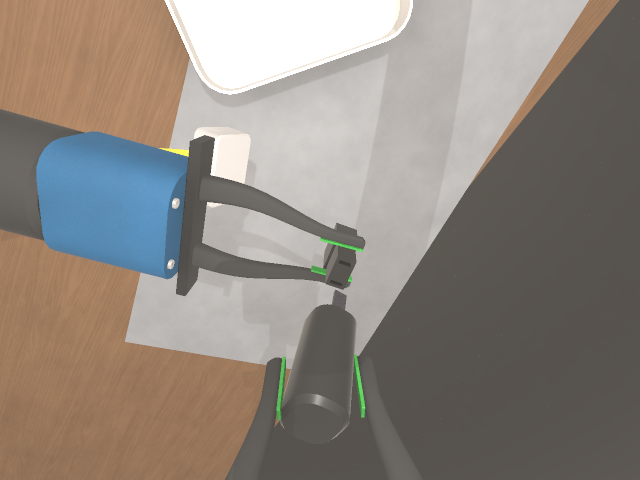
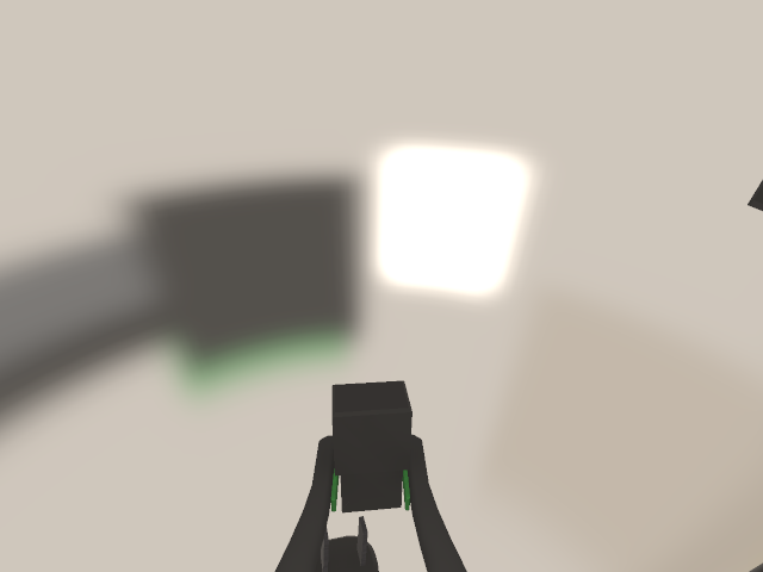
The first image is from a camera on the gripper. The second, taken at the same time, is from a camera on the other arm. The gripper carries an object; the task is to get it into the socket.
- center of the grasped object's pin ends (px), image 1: (333, 301)
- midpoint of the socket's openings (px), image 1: (340, 273)
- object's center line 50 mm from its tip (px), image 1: (318, 389)
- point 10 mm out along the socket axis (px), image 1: (340, 284)
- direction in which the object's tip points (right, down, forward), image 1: [0.15, -0.47, 0.87]
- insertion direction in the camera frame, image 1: [0.05, -0.44, 0.90]
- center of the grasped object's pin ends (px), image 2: (344, 527)
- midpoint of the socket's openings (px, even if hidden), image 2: (370, 495)
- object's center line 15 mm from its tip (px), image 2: (342, 560)
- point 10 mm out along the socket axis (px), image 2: (370, 516)
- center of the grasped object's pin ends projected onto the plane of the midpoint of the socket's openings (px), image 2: (343, 498)
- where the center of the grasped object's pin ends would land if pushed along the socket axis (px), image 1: (334, 286)
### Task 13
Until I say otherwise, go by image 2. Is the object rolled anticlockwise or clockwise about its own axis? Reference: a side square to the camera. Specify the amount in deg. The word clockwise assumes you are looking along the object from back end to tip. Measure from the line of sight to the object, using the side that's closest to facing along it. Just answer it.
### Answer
clockwise, 13.4°
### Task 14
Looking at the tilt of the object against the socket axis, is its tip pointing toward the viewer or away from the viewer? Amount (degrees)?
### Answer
away, 4.7°
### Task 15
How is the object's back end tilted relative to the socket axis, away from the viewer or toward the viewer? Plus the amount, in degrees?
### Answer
toward, 4.7°
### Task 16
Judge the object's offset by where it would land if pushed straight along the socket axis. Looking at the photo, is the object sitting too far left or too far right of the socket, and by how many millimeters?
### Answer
Too far left, 8.5 mm
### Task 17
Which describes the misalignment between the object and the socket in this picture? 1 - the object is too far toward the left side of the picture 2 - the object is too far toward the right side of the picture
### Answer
1
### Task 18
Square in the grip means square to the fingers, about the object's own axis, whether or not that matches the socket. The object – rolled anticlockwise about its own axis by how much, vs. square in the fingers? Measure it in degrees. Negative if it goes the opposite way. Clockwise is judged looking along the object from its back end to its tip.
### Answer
-30.1
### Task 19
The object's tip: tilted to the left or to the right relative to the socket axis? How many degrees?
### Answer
right, 3.7°
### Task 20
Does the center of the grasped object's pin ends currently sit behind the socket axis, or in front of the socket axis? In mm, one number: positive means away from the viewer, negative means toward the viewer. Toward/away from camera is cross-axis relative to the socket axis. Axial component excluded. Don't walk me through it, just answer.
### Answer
-0.5
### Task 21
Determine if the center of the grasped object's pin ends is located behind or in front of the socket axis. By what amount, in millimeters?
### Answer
in front, 0.5 mm
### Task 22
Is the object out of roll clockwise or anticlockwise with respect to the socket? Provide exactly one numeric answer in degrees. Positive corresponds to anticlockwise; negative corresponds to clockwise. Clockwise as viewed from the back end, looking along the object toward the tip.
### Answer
-9.4
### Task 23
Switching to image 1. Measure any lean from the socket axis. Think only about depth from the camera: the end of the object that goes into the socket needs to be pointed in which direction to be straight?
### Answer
Away from the camera
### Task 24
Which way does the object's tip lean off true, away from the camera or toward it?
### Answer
Toward
